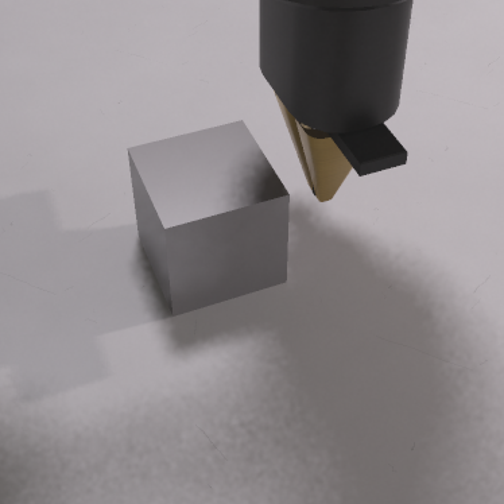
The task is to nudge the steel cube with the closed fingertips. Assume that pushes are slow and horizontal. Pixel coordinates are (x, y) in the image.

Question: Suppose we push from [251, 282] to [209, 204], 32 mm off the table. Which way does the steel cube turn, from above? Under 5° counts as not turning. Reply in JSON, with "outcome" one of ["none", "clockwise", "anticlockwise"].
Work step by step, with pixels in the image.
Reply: In the image, it goes mostly up.
The center of mass is at [208, 216]. Projected to the push's height, it's at [207, 198].
The push's line passes through the center of mass.
Pushing up, through the center of mass, slides it with almost no turn.
Answer: {"outcome": "none"}
